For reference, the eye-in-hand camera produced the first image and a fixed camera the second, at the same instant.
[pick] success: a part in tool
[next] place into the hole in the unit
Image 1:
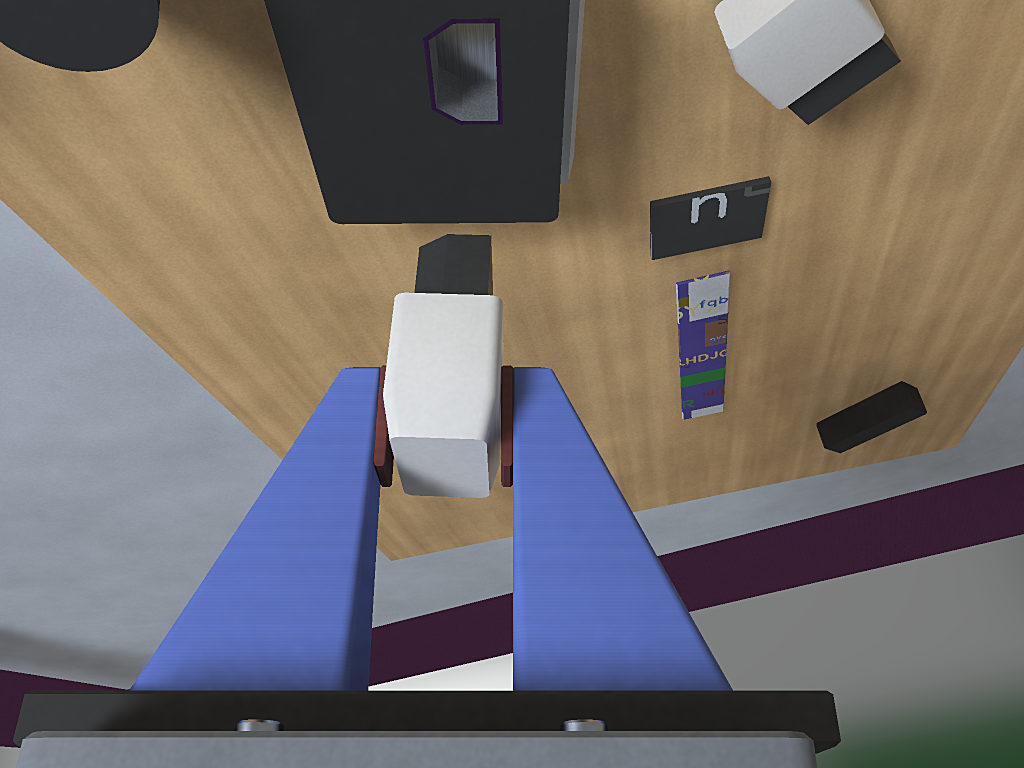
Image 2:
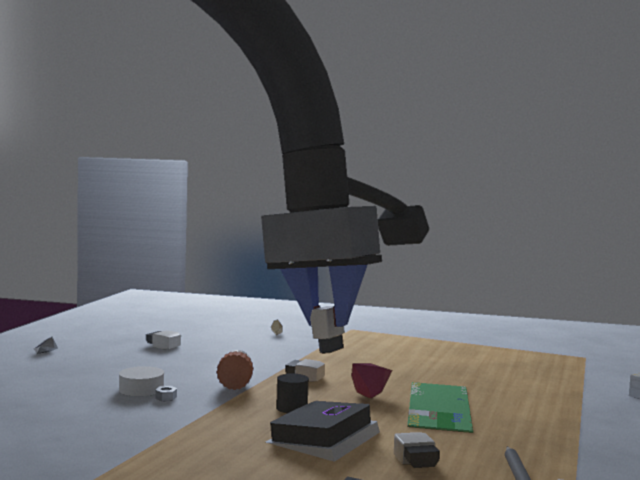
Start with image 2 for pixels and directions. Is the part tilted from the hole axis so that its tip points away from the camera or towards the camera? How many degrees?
Towards, 1 degree
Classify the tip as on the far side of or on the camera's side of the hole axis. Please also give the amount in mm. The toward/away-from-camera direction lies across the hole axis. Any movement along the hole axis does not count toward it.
0 mm
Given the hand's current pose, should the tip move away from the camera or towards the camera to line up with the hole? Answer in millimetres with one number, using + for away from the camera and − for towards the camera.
0
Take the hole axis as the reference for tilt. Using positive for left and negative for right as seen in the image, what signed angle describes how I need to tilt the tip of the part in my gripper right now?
2°
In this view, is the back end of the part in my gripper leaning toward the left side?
Yes
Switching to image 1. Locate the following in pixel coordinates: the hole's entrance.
(464, 75)
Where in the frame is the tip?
(458, 276)
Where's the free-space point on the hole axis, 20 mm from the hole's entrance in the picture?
(461, 155)
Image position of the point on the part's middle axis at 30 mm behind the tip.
(444, 444)
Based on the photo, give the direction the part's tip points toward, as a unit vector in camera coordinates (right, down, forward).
[0.04, -0.88, 0.48]
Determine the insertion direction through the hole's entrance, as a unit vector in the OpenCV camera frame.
[0.00, -0.88, 0.48]
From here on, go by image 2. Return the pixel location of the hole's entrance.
(335, 410)
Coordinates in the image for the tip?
(330, 351)
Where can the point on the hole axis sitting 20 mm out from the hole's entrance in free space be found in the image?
(333, 384)
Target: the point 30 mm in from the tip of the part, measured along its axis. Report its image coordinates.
(326, 312)
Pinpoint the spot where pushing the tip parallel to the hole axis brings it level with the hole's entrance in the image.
(335, 410)
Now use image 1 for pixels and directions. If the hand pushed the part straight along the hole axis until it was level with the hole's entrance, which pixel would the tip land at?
(465, 74)
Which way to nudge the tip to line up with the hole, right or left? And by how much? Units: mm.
0 mm
